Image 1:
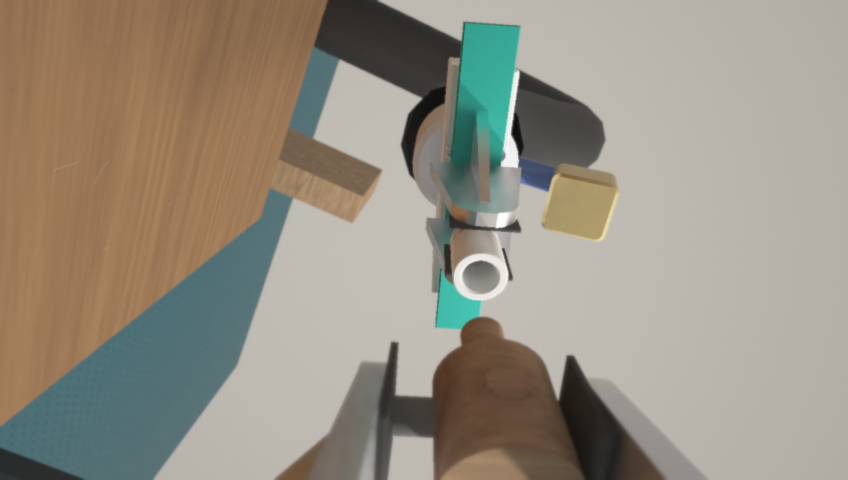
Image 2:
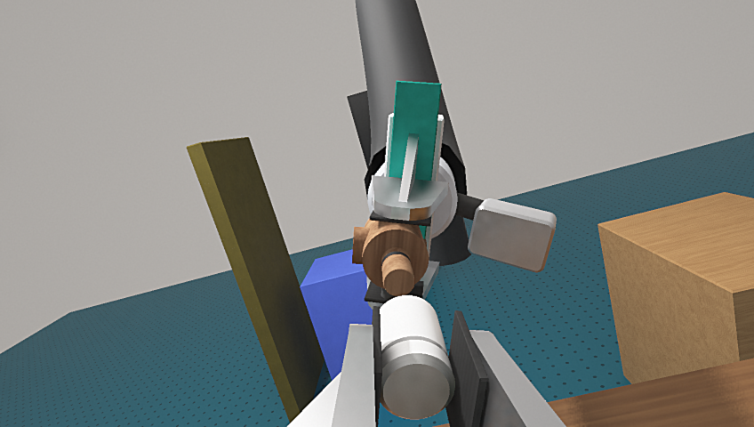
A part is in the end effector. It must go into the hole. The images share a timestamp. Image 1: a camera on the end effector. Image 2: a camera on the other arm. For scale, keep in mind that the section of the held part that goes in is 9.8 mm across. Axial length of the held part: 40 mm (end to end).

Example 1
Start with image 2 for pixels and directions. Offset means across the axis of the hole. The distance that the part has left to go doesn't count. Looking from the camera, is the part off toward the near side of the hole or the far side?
Far side
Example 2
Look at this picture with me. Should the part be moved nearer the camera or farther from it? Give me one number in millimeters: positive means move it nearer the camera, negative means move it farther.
+1.7 mm
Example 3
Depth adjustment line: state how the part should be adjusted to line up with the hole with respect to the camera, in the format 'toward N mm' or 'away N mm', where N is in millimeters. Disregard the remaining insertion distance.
toward 1.7 mm
